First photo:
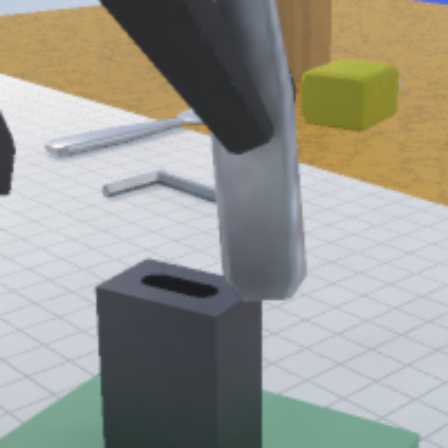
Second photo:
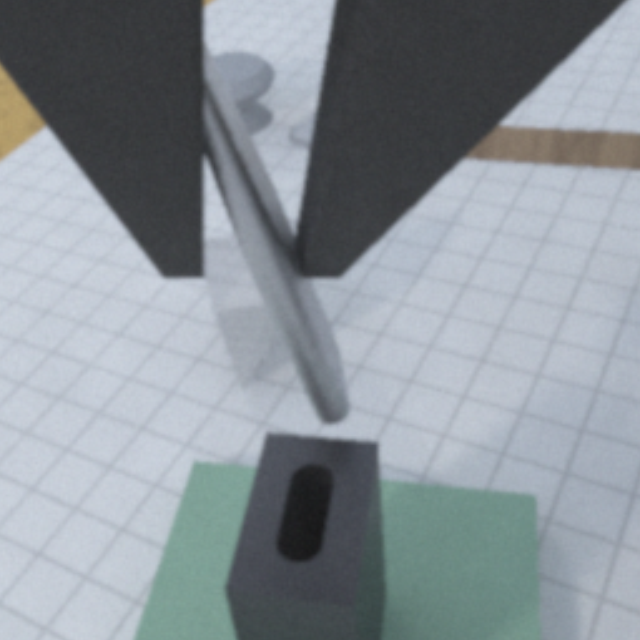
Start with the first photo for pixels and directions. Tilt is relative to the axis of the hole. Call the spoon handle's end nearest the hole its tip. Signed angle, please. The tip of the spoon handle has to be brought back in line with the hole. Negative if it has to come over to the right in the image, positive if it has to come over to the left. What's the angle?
4°

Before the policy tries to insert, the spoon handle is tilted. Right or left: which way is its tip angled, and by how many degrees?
Right, 4 degrees

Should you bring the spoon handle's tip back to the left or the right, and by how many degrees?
The left, 4°

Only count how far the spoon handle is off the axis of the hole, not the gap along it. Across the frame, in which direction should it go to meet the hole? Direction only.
left

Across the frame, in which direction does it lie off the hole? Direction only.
right

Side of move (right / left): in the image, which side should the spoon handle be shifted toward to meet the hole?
Left

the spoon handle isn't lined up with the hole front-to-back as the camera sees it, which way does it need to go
back, away from the camera

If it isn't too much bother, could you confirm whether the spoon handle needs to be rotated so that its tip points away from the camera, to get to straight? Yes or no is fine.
Yes

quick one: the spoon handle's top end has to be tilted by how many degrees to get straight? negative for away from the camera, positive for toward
+13°

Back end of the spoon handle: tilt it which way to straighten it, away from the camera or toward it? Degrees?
Toward the camera, 13°
